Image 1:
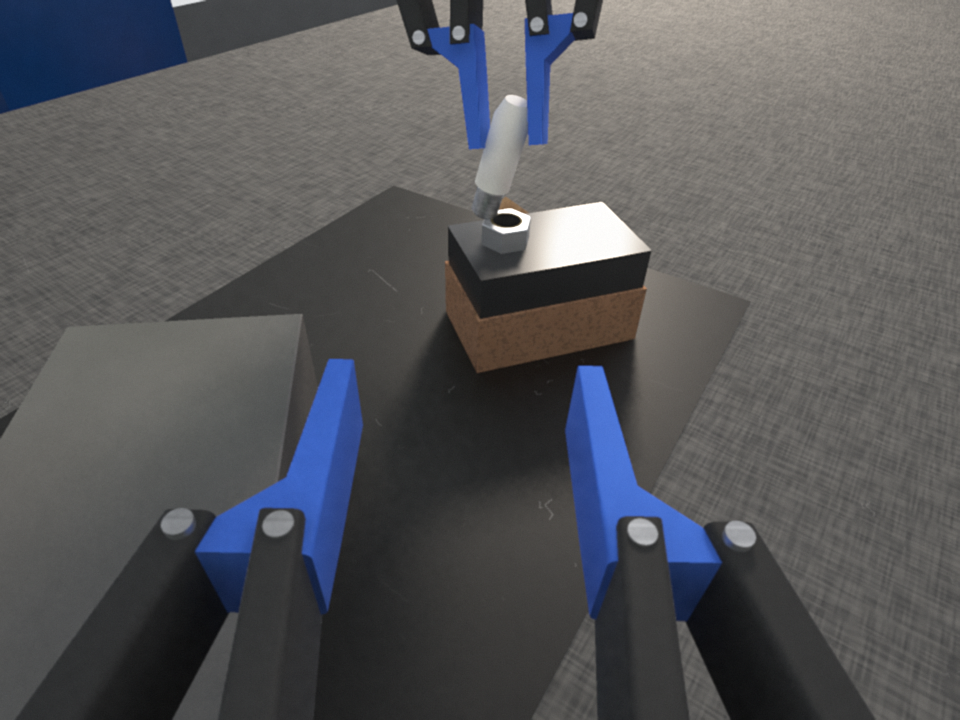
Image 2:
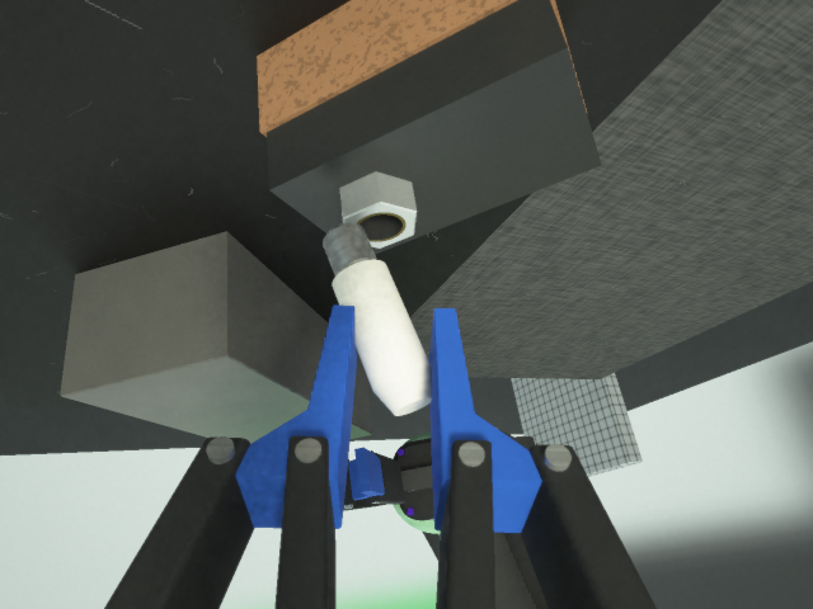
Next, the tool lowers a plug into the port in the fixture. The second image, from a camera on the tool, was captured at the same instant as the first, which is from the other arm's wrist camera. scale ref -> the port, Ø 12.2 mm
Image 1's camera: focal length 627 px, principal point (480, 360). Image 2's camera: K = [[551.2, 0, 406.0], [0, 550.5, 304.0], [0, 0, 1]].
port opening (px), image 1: (506, 220)
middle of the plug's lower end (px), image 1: (483, 214)
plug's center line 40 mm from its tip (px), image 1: (510, 125)
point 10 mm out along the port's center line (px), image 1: (507, 198)
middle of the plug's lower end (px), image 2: (341, 232)
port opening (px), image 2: (380, 227)
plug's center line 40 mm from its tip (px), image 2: (397, 368)
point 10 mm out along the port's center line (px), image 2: (384, 260)
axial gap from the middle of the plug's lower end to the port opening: 1.1 mm
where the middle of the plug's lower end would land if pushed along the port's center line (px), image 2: (341, 228)
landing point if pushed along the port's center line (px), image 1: (483, 216)
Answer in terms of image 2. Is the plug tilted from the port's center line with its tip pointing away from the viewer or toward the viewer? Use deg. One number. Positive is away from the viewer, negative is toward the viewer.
-1
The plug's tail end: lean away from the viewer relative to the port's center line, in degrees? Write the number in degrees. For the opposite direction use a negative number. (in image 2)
1
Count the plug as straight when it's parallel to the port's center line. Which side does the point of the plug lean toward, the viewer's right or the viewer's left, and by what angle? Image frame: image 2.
The viewer's left, 14°
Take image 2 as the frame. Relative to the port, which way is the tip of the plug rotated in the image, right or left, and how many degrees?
Left, 14 degrees
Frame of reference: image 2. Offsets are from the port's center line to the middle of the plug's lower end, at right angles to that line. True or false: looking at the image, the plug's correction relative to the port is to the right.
True
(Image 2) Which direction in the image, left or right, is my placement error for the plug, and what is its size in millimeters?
Left, 10.3 mm
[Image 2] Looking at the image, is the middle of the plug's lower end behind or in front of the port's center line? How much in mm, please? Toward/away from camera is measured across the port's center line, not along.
in front, 1.7 mm
